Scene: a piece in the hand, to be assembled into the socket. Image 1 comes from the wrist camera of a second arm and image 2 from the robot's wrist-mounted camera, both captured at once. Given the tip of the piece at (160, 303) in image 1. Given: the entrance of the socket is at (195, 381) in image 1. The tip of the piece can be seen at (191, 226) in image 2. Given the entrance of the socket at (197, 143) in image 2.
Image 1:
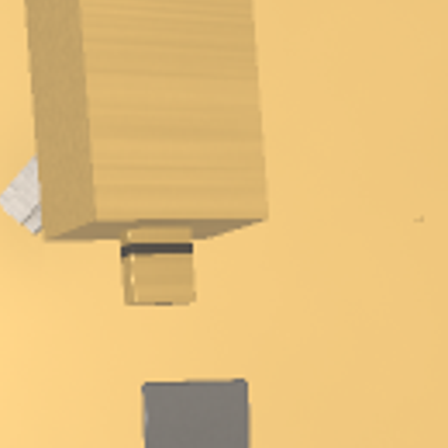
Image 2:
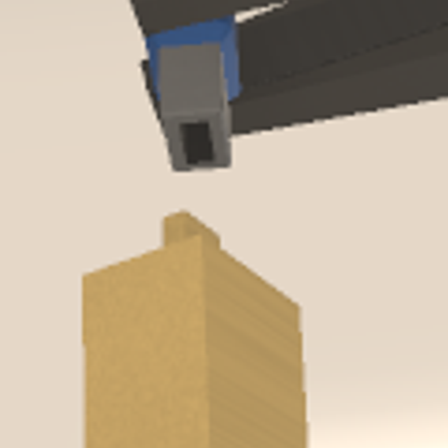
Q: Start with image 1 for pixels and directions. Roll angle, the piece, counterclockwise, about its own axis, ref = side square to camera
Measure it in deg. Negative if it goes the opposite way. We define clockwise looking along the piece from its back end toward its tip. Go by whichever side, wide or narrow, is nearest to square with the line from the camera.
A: +26
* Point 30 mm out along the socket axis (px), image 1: (185, 105)
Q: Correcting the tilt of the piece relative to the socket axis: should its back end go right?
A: Yes
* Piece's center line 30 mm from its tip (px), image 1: (139, 31)
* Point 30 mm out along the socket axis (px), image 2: (208, 381)
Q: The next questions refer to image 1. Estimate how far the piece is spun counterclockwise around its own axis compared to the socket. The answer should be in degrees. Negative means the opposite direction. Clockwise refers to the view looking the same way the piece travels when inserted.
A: +27
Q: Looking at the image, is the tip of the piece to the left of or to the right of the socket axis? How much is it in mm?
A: Left, 3.5 mm
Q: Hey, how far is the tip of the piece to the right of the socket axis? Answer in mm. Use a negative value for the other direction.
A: -3.5
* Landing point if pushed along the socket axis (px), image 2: (188, 162)
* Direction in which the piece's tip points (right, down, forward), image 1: [0.08, 1.00, 0.01]
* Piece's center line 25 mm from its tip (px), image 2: (199, 431)
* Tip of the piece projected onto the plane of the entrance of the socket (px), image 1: (163, 382)
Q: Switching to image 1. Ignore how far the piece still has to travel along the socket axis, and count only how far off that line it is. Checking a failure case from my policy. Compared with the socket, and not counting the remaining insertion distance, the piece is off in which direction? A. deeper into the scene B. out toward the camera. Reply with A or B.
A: A
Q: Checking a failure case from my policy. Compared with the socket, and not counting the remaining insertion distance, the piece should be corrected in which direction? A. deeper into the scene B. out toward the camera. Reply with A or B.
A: B
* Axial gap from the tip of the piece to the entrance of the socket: 8.6 mm
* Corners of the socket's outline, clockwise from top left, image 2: (178, 123), (208, 121), (215, 161), (186, 164)
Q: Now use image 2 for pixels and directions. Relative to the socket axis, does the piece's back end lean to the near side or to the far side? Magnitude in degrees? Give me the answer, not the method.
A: Far side, 2°
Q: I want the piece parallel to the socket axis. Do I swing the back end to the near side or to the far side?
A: Near side
